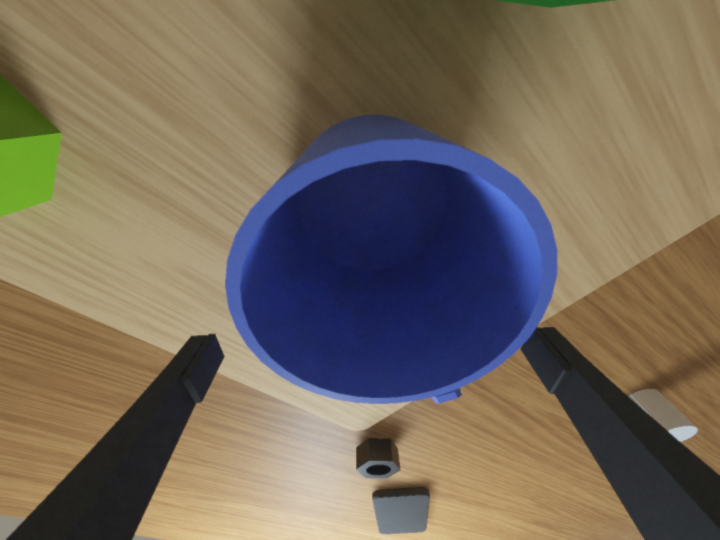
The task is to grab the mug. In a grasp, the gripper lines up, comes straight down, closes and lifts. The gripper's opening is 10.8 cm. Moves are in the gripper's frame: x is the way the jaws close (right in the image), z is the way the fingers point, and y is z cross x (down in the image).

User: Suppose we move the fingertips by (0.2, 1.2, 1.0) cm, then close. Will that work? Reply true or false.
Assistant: true

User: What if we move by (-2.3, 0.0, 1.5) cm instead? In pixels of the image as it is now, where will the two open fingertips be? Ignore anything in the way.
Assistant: (179, 316) and (447, 310)

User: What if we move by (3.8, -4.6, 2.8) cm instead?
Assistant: (324, 188) and (628, 182)

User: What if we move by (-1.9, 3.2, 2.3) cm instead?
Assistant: (219, 353) and (440, 348)

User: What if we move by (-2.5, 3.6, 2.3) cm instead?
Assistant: (210, 360) and (427, 355)
